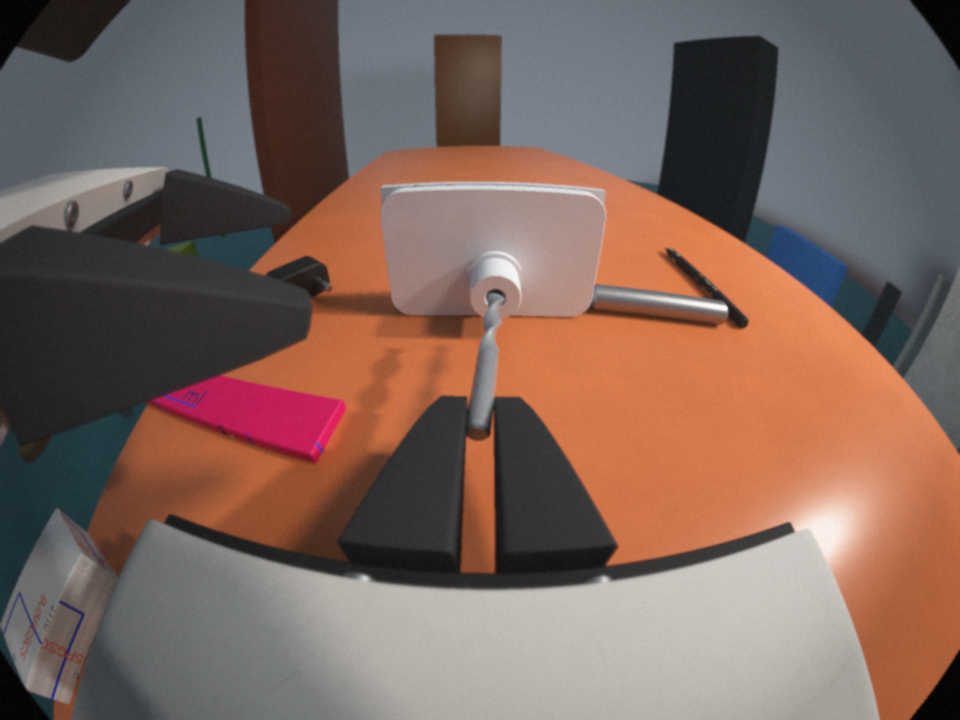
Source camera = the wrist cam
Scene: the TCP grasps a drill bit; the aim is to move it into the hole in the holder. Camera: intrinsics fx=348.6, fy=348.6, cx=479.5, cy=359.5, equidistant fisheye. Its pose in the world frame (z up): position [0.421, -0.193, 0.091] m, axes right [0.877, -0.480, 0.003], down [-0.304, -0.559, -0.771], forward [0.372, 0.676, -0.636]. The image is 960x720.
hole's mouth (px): [495, 298]
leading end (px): [496, 297]
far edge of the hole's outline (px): [496, 306]
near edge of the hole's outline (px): [495, 289]
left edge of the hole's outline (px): [485, 298]
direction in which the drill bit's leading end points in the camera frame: [0.11, -0.63, 0.77]
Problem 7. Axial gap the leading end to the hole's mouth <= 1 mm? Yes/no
no
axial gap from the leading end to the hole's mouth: 8.1 mm
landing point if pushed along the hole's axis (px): [495, 287]
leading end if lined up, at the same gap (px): [496, 308]
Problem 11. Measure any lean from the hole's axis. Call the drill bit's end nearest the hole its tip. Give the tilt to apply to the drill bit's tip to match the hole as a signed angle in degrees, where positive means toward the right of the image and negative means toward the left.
-5°
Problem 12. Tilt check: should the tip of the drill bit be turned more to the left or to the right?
left
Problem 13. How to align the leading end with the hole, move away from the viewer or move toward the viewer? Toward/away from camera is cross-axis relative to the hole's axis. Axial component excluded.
away
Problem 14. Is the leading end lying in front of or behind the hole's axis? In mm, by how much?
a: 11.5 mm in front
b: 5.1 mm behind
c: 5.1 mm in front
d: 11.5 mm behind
c
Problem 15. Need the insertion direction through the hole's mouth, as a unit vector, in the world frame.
[0.49, 0.87, 0.00]
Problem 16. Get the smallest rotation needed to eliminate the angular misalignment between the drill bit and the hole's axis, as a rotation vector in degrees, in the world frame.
[0, 0, 5]
